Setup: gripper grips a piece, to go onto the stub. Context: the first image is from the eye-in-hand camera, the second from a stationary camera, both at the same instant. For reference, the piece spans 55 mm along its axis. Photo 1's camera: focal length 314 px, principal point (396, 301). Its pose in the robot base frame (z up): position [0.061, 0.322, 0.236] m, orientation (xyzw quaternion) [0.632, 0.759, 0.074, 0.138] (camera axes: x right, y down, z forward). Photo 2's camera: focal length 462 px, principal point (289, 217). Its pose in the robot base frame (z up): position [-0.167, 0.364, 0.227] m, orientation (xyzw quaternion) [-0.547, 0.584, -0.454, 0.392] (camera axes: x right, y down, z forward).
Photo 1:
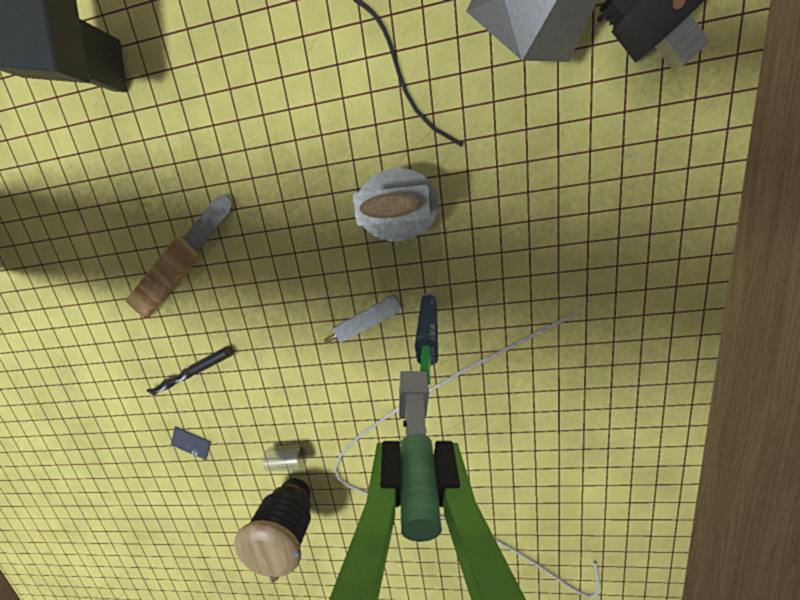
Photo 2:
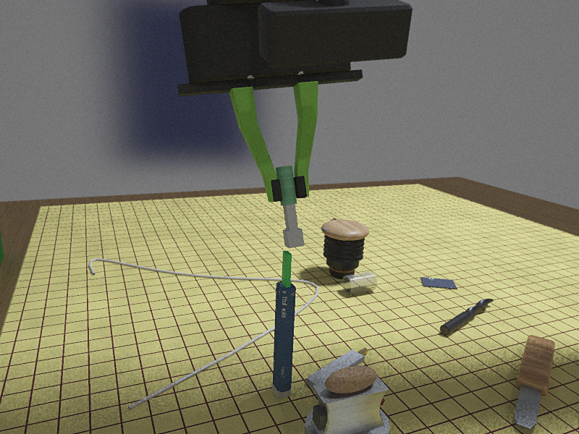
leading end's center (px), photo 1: (412, 383)
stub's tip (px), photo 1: (425, 377)
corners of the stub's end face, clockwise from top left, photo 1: (419, 370), (428, 369), (430, 384), (422, 385)
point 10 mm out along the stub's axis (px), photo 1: (424, 389)
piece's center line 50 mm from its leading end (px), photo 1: (420, 509)
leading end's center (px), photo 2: (294, 245)
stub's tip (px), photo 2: (287, 252)
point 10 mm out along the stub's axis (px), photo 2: (287, 239)
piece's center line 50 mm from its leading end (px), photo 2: (284, 174)
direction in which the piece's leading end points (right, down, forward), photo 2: [0.13, 0.99, 0.08]
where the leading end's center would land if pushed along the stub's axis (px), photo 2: (294, 251)
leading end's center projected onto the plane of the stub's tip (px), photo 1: (413, 378)
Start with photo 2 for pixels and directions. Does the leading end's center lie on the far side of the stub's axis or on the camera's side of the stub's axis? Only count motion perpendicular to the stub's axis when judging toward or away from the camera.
far side
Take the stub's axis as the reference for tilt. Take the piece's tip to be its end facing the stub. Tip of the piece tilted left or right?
Right
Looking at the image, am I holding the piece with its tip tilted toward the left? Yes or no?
No
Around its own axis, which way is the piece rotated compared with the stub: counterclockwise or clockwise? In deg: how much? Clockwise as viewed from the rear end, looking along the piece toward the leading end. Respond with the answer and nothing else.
clockwise, 12°
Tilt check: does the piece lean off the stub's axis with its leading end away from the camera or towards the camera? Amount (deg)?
towards, 12°
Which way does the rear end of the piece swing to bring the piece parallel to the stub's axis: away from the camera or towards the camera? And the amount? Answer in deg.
towards, 12°
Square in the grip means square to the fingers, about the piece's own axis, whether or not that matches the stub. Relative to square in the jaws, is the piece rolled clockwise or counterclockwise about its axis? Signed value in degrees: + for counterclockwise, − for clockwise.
-2
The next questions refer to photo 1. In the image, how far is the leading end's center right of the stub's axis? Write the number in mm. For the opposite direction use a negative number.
-5
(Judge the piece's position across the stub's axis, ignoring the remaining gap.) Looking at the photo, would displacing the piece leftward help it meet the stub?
No
